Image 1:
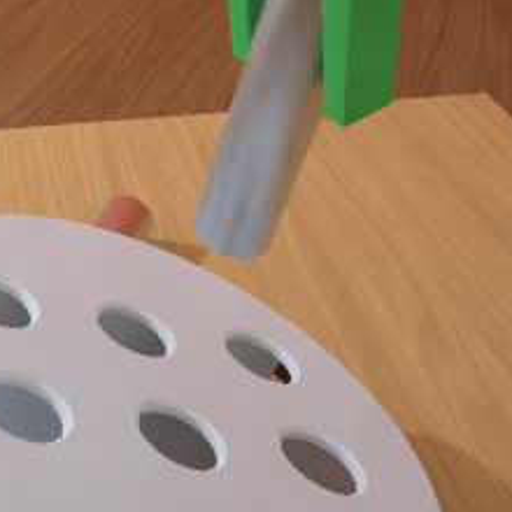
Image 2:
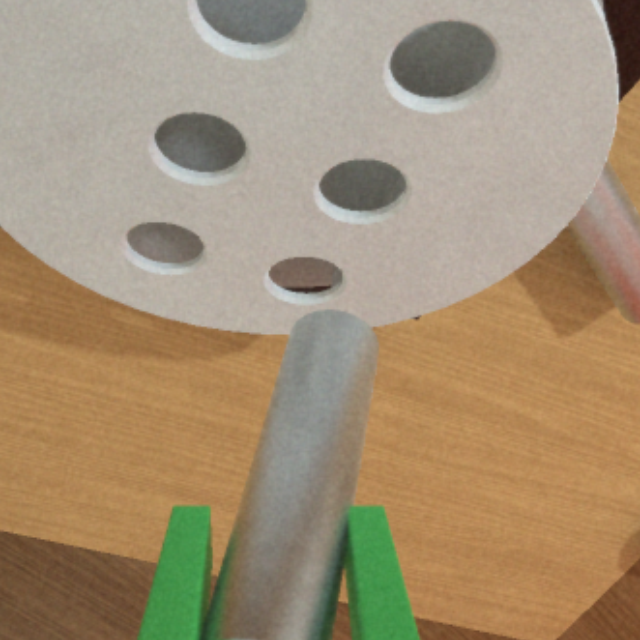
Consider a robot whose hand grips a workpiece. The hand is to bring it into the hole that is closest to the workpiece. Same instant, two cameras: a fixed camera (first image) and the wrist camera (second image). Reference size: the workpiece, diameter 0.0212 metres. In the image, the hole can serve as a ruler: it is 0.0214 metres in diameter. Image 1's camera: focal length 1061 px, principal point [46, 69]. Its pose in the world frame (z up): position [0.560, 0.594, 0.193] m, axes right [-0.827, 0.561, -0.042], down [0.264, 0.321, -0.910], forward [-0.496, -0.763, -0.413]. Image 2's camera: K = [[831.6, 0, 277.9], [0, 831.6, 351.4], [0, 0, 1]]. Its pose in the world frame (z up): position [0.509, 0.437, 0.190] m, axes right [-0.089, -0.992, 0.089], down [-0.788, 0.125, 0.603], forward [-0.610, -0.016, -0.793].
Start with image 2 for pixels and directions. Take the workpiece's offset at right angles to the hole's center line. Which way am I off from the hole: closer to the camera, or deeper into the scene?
Deeper into the scene.
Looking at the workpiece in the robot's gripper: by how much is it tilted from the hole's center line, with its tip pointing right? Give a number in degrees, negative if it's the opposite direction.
8
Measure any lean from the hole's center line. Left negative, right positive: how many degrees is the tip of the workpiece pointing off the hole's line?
8°
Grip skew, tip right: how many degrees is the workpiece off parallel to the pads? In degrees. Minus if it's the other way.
11
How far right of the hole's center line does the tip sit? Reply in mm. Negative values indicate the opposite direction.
-6.4
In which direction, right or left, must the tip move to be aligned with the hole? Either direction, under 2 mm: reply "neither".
Right
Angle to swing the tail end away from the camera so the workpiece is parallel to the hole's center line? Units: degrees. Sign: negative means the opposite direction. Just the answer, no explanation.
20
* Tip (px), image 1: [230, 234]
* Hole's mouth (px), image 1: [135, 328]
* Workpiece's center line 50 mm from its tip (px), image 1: [284, 87]
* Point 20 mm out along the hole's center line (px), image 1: [164, 268]
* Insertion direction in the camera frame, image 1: [-0.36, 0.88, 0.31]
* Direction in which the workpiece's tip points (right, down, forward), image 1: [-0.15, 0.79, 0.60]
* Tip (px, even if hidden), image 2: [335, 340]
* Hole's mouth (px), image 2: [362, 193]
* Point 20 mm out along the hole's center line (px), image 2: [362, 260]
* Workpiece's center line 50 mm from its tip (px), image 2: [296, 507]
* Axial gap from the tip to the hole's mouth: 35.2 mm
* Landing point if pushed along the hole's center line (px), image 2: [336, 221]
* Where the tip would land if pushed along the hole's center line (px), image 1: [177, 340]
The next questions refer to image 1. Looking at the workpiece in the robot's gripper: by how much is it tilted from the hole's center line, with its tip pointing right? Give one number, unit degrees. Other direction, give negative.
5
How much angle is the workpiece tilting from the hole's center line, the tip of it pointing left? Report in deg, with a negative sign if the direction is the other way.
-5
